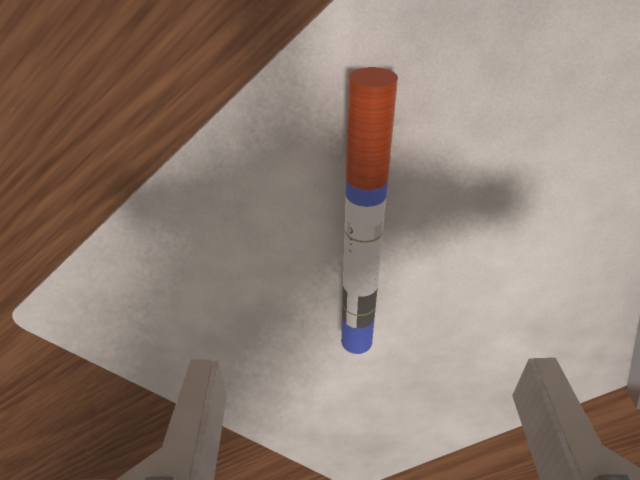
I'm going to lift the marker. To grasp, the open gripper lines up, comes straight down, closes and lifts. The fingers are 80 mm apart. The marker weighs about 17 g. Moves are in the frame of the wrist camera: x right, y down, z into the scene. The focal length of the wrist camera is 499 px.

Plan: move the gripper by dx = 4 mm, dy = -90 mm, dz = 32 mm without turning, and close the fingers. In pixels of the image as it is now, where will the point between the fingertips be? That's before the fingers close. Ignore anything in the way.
(372, 82)

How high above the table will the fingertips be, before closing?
8 mm

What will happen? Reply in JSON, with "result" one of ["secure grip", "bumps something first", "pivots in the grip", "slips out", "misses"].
{"result": "secure grip"}

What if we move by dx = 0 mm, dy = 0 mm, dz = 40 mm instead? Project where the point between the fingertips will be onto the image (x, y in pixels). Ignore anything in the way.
(359, 346)

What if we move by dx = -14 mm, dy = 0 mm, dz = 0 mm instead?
(319, 377)

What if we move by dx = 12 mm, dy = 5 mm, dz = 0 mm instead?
(417, 397)

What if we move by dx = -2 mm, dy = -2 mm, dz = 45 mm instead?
(352, 337)
